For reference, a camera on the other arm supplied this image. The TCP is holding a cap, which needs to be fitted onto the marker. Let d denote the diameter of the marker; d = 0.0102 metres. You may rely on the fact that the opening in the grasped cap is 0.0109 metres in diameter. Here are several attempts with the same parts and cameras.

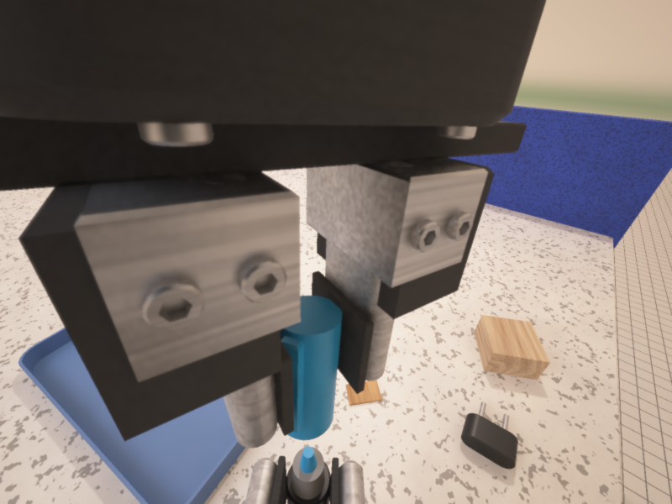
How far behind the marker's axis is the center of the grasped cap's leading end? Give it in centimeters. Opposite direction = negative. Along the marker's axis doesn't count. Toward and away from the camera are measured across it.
-0.3

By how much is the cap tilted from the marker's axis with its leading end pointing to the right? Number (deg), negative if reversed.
-1.6
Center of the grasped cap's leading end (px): (306, 413)
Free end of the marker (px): (308, 452)

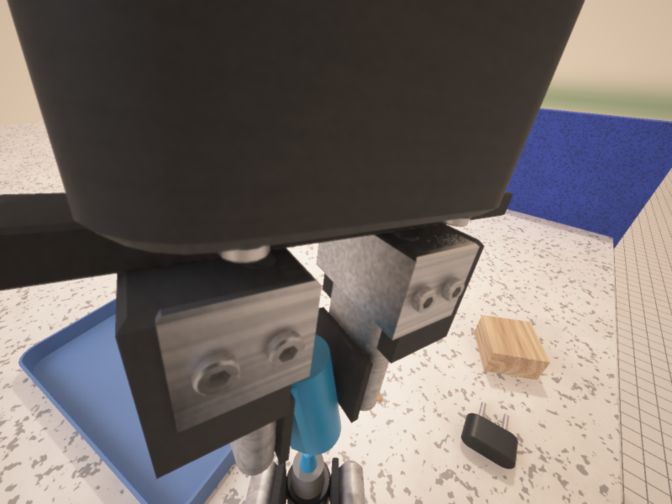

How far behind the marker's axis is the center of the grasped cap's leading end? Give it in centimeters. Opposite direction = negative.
0.0

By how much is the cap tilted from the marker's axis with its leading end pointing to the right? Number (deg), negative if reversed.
8.2
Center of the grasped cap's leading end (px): (317, 428)
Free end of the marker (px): (308, 452)

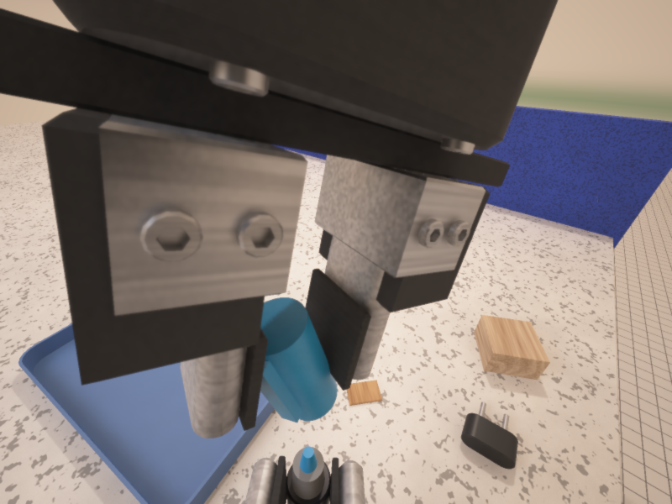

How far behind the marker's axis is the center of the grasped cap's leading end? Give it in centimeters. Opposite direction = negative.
0.1

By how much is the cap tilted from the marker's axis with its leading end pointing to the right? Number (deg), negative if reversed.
14.7
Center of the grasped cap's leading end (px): (312, 393)
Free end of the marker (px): (308, 452)

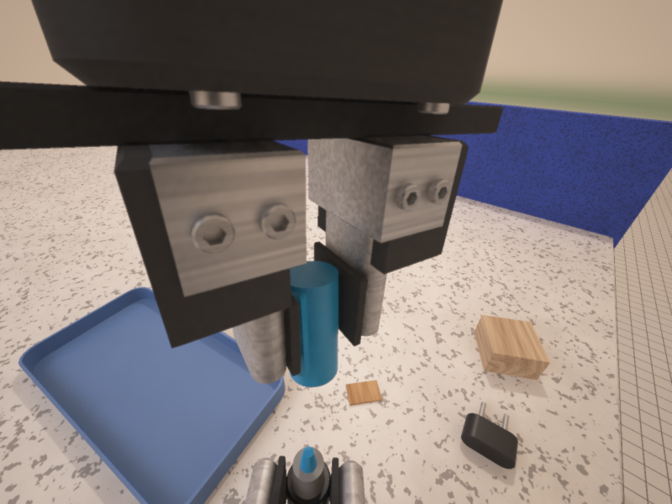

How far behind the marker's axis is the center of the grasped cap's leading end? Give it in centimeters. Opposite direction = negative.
0.8

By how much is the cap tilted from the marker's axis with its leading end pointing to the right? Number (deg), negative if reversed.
2.1
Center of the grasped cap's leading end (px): (313, 367)
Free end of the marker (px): (308, 452)

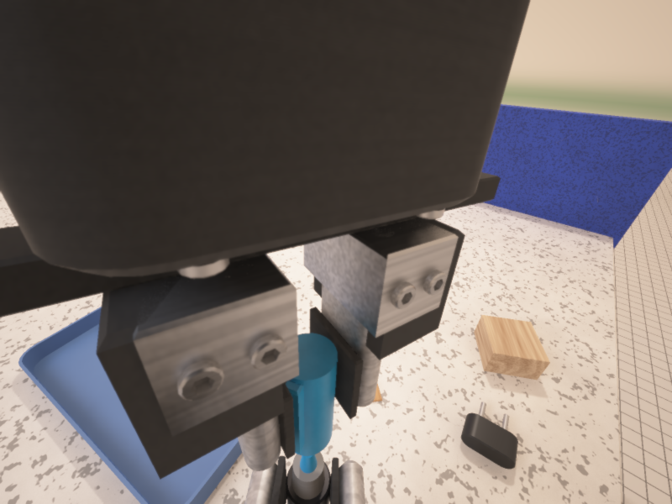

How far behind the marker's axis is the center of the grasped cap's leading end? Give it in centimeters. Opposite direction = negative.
0.0

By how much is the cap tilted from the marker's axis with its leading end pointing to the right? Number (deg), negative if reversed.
0.0
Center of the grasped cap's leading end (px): (308, 429)
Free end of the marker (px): (308, 452)

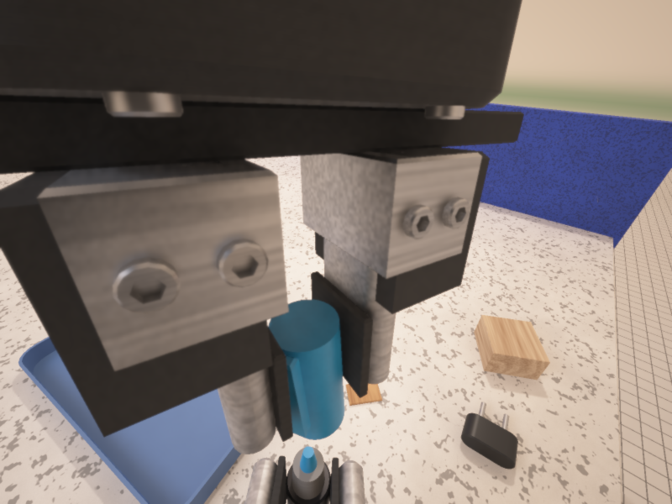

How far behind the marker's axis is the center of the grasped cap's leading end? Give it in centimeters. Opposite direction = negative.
-0.3

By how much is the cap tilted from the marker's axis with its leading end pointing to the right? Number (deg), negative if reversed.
5.6
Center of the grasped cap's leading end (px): (317, 410)
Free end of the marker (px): (308, 452)
